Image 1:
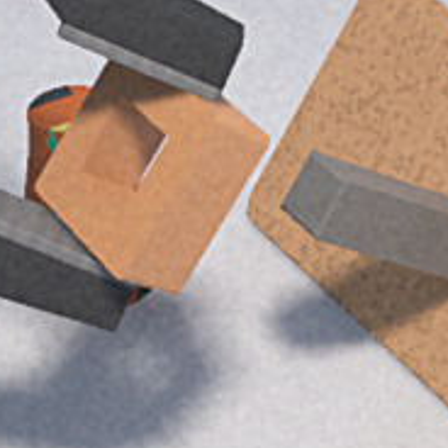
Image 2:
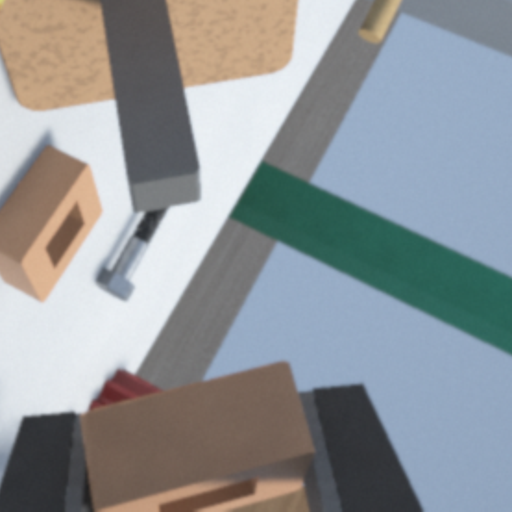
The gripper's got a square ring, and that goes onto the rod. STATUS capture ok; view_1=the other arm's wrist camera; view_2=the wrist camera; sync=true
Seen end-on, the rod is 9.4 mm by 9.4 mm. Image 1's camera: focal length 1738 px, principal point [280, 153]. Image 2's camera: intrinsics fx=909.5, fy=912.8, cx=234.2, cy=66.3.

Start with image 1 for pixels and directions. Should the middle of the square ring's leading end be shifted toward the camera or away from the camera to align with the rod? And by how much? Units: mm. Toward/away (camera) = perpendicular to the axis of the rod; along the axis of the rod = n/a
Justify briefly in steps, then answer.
Image 1: leading end at [178, 174], rod at [311, 193]
Image 2: leading end at [188, 411], rod at [166, 193]
Let g be the gap along the axis, d the offset away from image 1's camera, and s the offset downward in image 1
s ≈ 2.8 mm
In image 1 it looks 16.8 mm out along the axis: 0.71 g + 0.7 d - 0.01 s = 16.8
In image 2 it looks 25.4 mm out along the axis: 0.89 g - 0.43 d + 0.12 s = 25.4
Solving: g = 26.7 mm, d = -3.0 mm
Answer: Away, 3.0 mm

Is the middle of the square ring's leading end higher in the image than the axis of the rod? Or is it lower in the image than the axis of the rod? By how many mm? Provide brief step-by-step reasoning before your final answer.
Leading end at [178, 174], rod at [311, 193]
Gap along the axis ≈ 26.5 mm
Pushed straight on, it lands at [320, 217]
Its miss has a component of 20.3 px down in the image
Scale that way ≈ 7.28 px/mm
Offset = 20.3 / 7.28 = 2.8 mm
Answer: Lower, 2.8 mm

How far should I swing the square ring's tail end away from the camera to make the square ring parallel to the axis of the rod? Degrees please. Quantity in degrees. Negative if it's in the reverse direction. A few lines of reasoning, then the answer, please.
Leading end at [178, 174]
10 mm back along its center line: [120, 153]
If it were straight, that would be at [118, 156]
The difference has a component of 1.4 px toward the camera
At about 5.05 px/mm, that's 1.4 / 5.05 = 0.3 mm
Its tail end leans asin(0.3 / 10) = 2° that way, so its leading end points away from the camera
Answer: 2

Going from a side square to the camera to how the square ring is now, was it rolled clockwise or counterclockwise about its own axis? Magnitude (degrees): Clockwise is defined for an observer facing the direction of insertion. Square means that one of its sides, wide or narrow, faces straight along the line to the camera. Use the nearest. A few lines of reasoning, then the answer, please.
Across its leading end, its midline runs from [132, 251] to [224, 96]
Square to the camera, that would run from [146, 261] to [209, 88]
So it's rolled about 16° clockwise
Answer: Clockwise, 16°
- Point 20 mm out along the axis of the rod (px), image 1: [206, 160]
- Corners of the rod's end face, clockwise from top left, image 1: [309, 154], [342, 182], [313, 233], [281, 204]
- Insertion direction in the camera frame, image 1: [0.69, 0.23, 0.68]
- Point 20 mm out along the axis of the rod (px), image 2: [192, 343]
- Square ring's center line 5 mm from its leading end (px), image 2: [198, 455]
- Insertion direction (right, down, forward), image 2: [-0.20, -0.81, 0.55]
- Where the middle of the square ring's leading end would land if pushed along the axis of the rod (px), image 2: [155, 208]

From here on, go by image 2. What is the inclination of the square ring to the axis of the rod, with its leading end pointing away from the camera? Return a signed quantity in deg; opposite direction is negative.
-1

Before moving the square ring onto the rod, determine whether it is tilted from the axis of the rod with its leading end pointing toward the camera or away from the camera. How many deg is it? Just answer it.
Toward, 1°
